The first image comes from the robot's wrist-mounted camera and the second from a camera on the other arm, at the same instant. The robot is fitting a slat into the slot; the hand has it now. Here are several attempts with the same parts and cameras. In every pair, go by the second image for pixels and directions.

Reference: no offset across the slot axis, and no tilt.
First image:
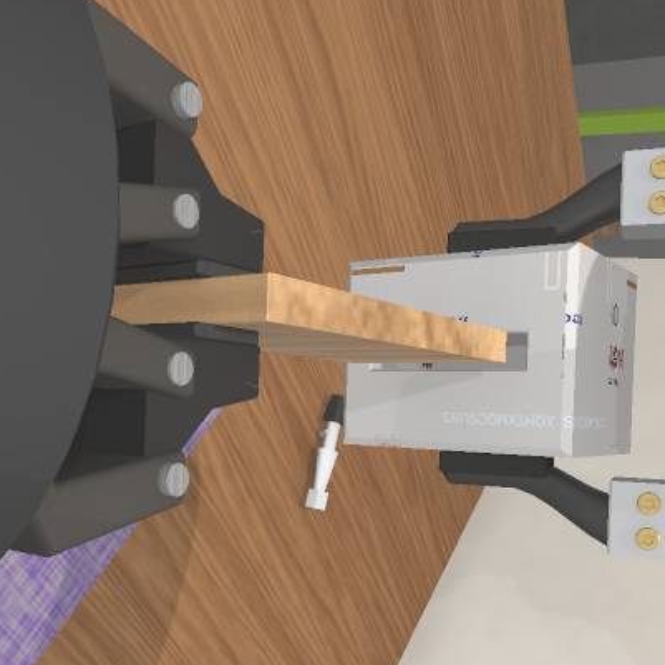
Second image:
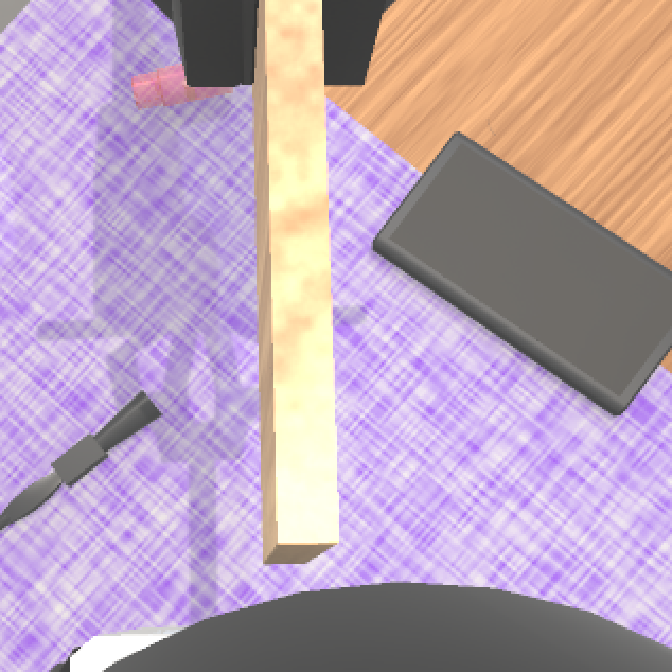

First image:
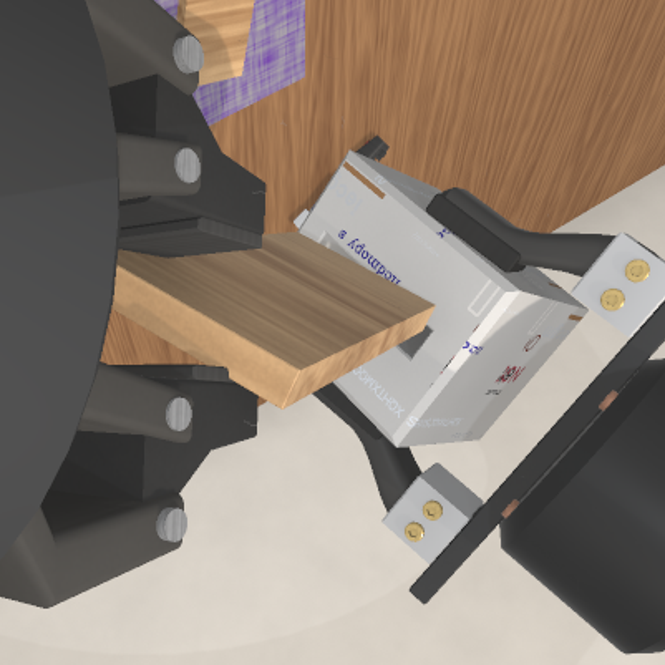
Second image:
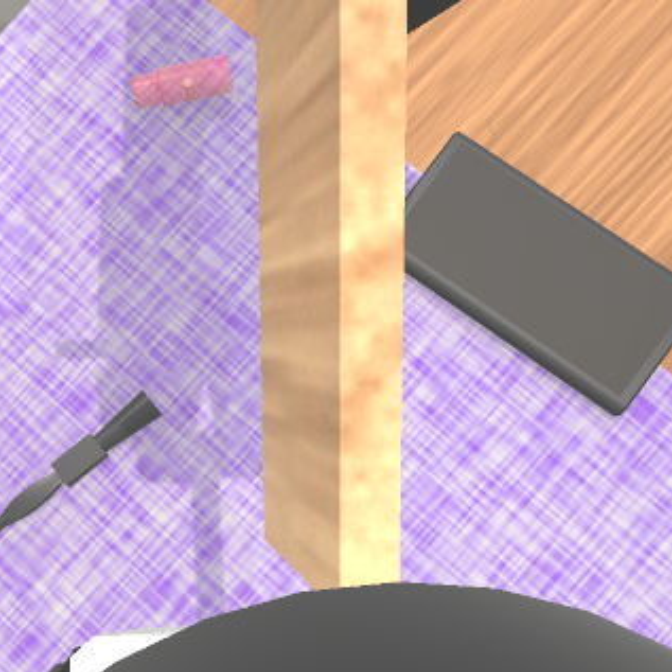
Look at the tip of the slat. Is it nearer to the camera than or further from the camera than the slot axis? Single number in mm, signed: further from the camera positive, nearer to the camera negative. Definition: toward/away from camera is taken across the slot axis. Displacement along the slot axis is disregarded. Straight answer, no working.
0

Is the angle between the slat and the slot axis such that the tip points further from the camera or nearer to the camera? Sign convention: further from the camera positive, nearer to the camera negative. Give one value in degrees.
18

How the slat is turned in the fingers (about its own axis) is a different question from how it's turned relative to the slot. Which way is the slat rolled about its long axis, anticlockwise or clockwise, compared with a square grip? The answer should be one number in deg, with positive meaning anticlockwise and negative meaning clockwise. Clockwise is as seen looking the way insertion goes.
-29

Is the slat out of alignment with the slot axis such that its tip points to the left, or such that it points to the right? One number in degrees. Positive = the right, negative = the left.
-1
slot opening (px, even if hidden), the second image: (296, 627)
